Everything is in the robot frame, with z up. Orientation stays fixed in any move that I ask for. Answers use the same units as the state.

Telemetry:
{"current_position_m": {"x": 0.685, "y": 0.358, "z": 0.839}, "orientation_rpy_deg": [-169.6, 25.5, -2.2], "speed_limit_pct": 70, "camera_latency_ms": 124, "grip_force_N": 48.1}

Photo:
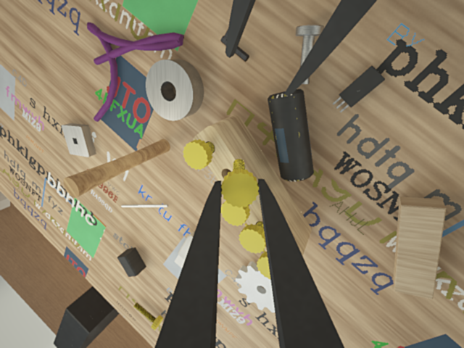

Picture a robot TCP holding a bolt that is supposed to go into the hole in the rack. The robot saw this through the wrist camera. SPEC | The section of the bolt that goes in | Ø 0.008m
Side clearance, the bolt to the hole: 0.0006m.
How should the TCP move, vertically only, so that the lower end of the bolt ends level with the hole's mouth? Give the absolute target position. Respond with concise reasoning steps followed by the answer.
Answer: Now at {"x": 0.685, "y": 0.358, "z": 0.839}
Move by {"x": 0.000, "y": 0.000, "z": -0.003}
x: 0.685 + 0.000 = 0.685
y: 0.358 + 0.000 = 0.358
z: 0.839 - 0.003 = 0.836
Answer: {"x": 0.685, "y": 0.358, "z": 0.836}
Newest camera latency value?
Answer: 124 ms
